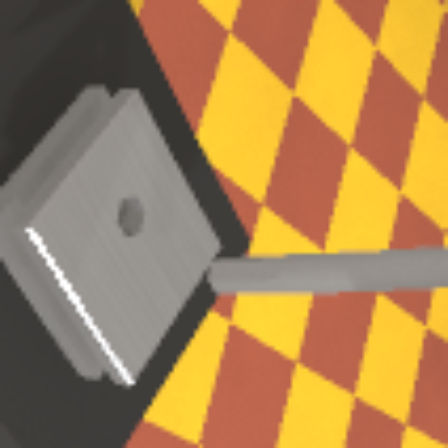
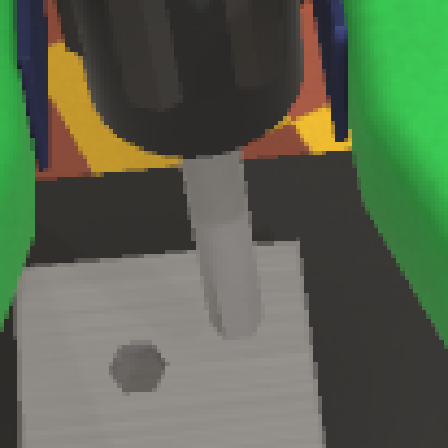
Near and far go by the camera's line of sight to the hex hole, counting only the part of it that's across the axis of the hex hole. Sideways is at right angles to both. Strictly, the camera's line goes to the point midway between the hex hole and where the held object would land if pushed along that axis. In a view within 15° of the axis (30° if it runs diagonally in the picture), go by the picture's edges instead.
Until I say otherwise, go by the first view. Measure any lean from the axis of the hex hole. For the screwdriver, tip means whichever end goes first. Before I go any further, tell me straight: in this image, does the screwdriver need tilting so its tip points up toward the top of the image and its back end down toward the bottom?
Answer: Yes
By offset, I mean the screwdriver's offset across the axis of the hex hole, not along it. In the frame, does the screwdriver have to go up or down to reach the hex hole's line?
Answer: It has to go up in the frame.
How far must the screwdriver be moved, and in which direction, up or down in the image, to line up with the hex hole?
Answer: 6.1 mm up
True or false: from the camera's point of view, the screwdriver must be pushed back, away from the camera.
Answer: False
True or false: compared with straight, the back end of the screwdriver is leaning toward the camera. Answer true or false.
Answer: false
